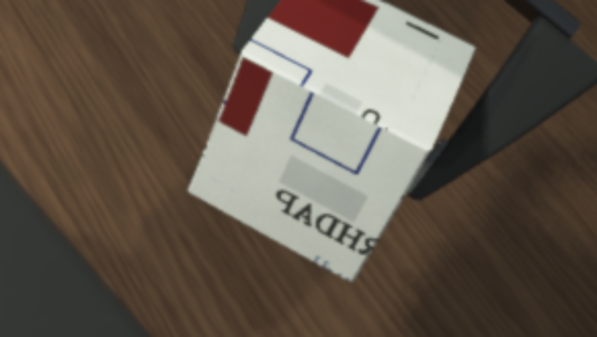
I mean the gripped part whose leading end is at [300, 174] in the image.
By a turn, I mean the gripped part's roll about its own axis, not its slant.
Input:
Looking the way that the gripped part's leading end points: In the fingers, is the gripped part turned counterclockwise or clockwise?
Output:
Clockwise

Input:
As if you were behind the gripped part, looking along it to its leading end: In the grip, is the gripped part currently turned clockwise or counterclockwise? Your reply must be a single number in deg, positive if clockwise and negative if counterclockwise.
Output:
13

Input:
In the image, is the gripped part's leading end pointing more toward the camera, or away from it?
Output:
Toward
